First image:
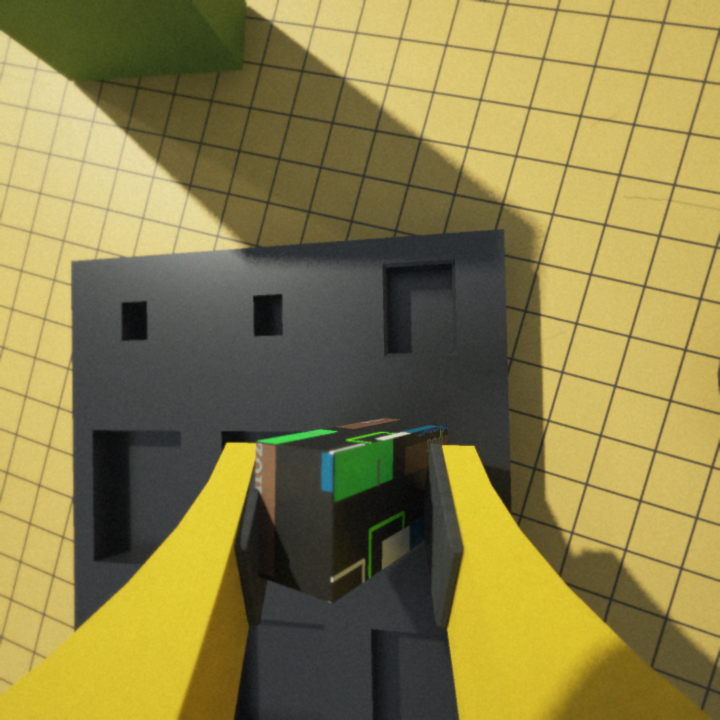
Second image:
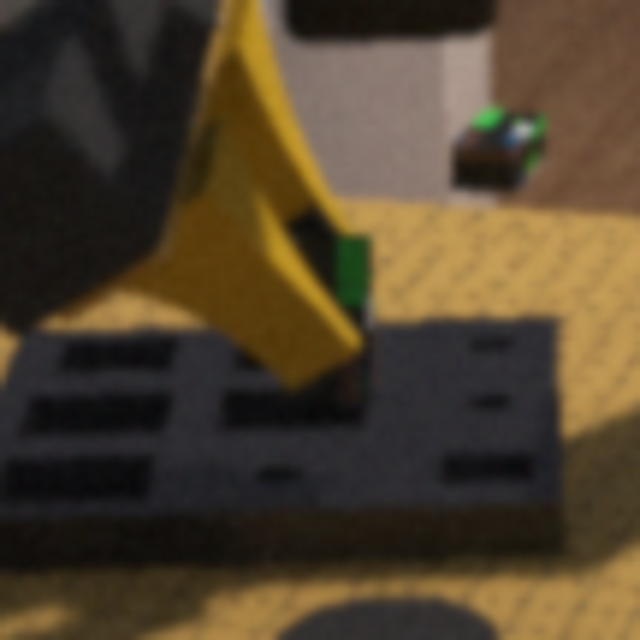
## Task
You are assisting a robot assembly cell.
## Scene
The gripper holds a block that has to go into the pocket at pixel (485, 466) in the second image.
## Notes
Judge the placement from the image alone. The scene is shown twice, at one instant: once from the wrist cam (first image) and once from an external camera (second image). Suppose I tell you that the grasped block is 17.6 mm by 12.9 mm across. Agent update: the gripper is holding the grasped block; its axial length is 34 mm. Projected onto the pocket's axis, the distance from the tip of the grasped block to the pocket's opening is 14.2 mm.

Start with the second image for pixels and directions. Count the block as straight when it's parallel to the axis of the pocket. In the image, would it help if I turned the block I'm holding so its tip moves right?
Yes
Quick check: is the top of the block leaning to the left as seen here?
No.
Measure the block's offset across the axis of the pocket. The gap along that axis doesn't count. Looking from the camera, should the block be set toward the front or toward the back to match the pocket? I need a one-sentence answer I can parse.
It should be set toward the front.
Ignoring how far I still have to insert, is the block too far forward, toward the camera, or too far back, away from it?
It's too far back.
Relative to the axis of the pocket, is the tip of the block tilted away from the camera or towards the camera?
Towards
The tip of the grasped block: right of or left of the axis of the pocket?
Left
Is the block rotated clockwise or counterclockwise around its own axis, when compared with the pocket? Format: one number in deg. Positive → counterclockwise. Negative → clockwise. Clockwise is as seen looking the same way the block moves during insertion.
-2.0
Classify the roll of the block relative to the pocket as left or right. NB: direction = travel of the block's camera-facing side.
Left
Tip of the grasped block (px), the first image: (414, 469)
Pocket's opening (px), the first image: (419, 308)
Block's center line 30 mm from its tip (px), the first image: (309, 510)
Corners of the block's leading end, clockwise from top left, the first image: (384, 418), (448, 423), (447, 524), (383, 511)
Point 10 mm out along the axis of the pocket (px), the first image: (415, 302)
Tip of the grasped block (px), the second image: (330, 405)
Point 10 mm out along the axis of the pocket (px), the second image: (483, 421)
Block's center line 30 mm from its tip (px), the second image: (326, 254)
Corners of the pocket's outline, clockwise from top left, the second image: (440, 454), (531, 451), (531, 479), (438, 482)
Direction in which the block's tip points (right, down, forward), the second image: [0.02, 1.00, 0.02]
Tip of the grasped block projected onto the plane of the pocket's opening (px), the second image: (334, 470)
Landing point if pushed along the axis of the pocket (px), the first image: (420, 454)
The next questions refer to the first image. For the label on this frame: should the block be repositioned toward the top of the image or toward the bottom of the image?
Top
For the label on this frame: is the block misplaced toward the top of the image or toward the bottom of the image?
Bottom
